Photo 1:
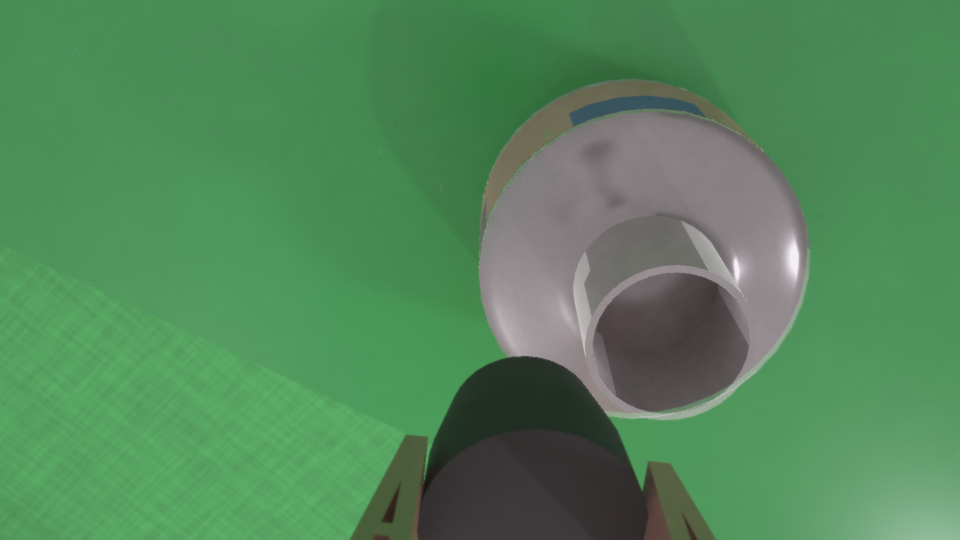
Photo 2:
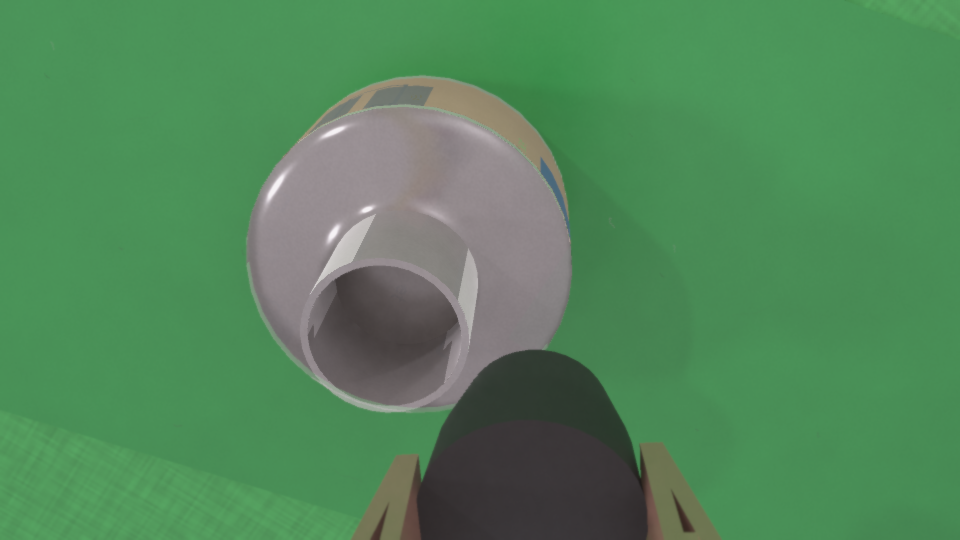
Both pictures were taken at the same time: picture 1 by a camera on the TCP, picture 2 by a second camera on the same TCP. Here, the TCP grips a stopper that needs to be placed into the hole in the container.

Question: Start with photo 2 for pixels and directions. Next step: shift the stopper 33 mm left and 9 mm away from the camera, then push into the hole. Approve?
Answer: Yes. It's already straight, so go ahead.
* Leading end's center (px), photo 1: [522, 421]
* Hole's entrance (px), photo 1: [670, 345]
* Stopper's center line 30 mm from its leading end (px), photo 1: [532, 520]
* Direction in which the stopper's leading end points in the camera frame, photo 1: [-0.01, -0.37, 0.93]
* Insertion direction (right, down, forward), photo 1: [0.01, -0.37, 0.93]
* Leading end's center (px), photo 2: [536, 415]
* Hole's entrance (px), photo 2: [384, 337]
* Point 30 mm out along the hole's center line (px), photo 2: [361, 403]
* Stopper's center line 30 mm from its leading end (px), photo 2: [531, 512]
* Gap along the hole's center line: 39 mm
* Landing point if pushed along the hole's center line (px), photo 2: [537, 327]
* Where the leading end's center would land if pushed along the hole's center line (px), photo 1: [517, 332]
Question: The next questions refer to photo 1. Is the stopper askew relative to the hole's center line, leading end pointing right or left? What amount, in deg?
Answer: Left, 1 degree
